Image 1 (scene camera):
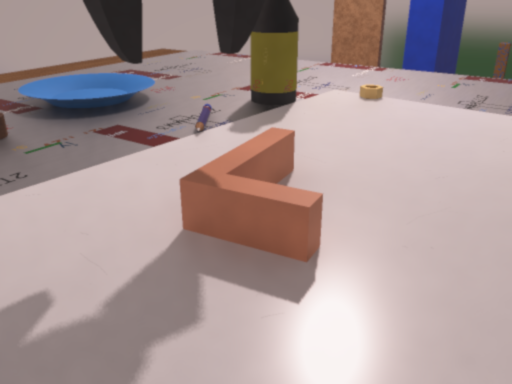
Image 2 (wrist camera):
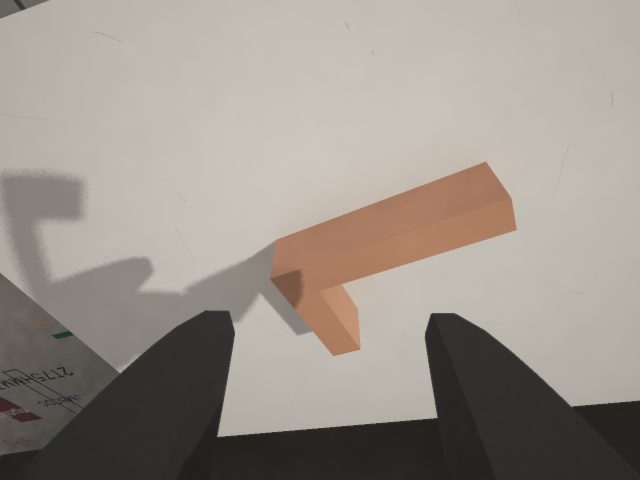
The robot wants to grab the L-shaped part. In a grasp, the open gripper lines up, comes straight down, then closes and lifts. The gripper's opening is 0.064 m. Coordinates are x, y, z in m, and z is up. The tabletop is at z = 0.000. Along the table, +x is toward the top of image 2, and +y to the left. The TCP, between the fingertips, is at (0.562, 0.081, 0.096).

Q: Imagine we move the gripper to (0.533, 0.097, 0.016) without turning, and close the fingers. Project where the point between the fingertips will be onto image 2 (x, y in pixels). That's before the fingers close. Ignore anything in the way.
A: (299, 236)

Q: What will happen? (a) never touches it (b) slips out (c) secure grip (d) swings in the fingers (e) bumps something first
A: e
